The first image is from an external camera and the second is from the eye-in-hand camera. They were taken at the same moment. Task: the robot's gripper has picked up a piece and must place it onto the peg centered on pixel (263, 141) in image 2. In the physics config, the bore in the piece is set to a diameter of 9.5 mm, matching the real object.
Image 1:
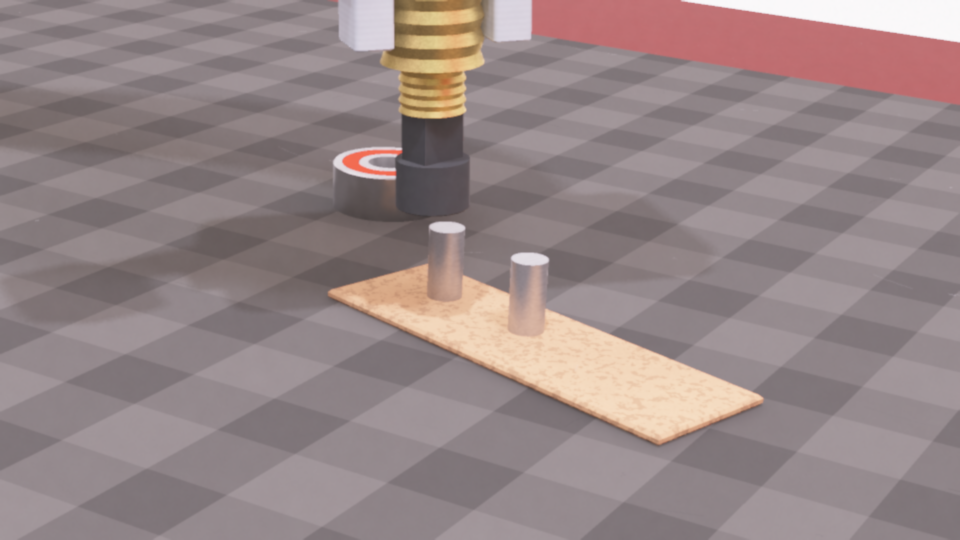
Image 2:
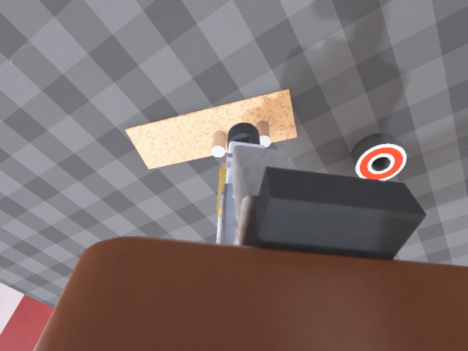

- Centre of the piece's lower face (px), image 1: (432, 205)
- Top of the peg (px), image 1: (447, 227)
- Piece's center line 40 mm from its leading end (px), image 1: (432, 38)
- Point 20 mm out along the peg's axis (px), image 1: (450, 149)
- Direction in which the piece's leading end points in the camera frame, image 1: [0.00, 0.94, 0.33]
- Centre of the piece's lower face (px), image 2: (243, 136)
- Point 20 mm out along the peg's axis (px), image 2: (265, 162)
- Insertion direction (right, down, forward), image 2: [0.02, -0.63, 0.77]
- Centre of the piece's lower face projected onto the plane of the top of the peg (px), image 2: (243, 126)
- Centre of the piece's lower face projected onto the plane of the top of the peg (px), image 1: (431, 247)
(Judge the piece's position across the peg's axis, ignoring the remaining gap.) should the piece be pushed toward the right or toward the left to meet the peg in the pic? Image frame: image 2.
toward the right
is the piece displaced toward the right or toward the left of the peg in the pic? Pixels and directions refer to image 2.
toward the left
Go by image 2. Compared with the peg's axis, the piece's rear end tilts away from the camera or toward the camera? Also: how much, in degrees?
Toward, 1.7°
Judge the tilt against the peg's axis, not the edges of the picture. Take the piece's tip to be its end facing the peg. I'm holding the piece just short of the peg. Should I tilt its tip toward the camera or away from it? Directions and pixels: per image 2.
Toward the camera.
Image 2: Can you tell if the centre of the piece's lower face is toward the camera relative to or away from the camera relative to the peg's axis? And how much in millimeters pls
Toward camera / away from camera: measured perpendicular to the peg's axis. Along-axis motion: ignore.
Toward, 11.3 mm
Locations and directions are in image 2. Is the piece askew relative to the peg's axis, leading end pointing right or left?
Left
